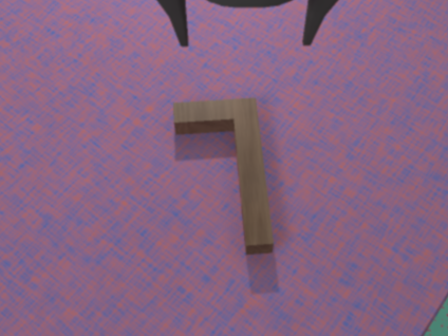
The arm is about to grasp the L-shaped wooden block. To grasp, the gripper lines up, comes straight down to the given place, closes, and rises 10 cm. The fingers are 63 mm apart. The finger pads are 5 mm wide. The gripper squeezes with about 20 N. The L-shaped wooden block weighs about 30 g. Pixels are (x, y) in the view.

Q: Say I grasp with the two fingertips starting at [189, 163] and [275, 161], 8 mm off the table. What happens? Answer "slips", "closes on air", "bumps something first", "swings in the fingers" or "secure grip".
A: secure grip
